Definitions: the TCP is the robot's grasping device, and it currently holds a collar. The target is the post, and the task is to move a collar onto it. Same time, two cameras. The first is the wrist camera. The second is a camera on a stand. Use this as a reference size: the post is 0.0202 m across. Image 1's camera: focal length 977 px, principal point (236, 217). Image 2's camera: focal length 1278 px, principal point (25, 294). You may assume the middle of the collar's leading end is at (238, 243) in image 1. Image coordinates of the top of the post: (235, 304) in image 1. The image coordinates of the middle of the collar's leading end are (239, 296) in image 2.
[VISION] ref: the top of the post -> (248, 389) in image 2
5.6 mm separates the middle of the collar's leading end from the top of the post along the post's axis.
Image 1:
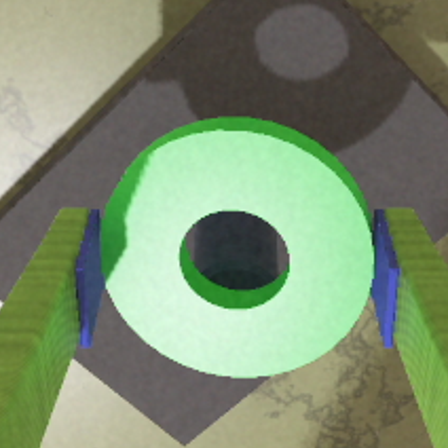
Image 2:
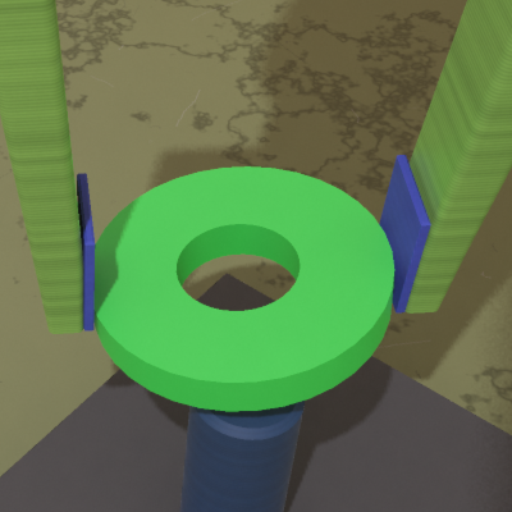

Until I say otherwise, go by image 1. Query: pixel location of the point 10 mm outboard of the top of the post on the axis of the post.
(235, 328)
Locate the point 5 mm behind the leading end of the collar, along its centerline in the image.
(235, 254)
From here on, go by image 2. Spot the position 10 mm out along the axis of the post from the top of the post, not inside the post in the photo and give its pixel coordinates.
(253, 352)
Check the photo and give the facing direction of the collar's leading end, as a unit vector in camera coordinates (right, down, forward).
[0.15, 0.69, 0.71]
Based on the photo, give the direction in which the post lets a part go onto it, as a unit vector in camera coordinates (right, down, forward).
[0.03, 0.69, 0.72]
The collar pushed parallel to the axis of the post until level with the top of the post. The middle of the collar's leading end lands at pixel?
(236, 316)
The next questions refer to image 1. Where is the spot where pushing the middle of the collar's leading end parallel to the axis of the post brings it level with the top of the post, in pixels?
(238, 231)
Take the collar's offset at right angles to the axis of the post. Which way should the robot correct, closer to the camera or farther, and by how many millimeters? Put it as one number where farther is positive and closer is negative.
+17.7 mm
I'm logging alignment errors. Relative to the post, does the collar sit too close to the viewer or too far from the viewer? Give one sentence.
It sits too close to the viewer.
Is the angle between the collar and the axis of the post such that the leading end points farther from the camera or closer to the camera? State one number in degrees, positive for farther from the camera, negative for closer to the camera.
+0.6
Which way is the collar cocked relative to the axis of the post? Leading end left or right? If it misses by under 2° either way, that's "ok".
Right
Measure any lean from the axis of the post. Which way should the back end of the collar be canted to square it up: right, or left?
It should be canted right.
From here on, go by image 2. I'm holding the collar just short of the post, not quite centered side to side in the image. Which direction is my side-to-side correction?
Rightward.
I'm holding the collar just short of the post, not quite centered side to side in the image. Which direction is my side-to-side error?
Leftward.
